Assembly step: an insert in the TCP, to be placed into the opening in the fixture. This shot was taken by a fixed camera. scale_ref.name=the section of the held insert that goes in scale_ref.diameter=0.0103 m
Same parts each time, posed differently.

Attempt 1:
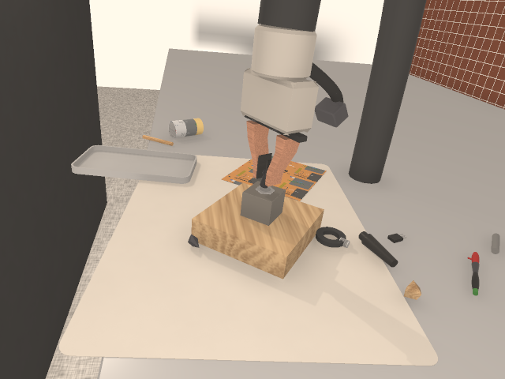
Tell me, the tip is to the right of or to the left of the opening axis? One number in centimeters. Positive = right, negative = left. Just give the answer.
-0.2

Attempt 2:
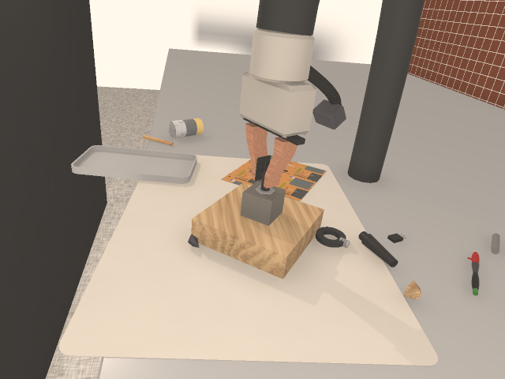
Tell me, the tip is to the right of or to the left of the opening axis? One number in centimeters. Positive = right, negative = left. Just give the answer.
0.0

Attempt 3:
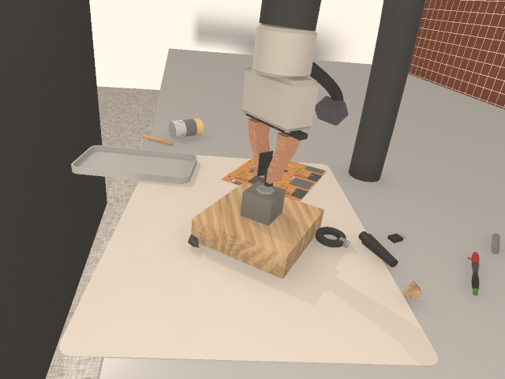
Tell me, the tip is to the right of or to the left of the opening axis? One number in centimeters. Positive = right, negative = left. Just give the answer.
+0.3

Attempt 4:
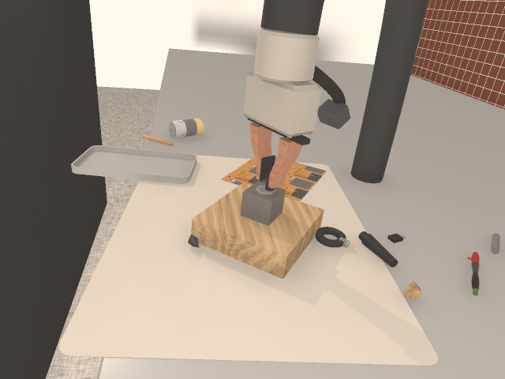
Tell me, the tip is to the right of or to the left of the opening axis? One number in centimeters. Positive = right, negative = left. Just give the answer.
+0.5
